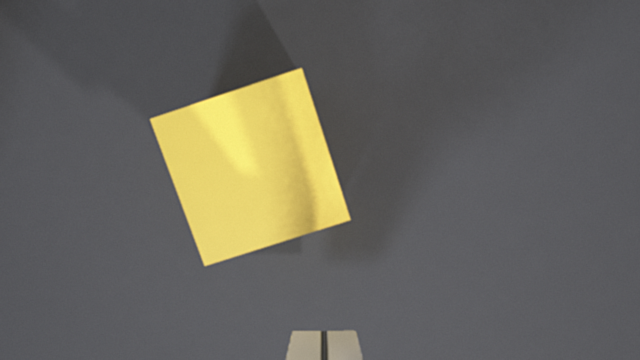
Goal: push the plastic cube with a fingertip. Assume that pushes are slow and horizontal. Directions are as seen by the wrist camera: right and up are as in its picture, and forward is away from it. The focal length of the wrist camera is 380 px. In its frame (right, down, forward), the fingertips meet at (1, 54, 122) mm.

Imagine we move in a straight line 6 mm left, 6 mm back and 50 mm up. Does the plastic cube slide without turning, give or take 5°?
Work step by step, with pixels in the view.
The push goes from (324, 349) to (304, 193).
In the view, it goes mostly up.
The center of mass is at (263, 164).
The push's line passes right of the center of mass.
Pushing up, right of the center of mass, turns it counterclockwise.
Answer: No
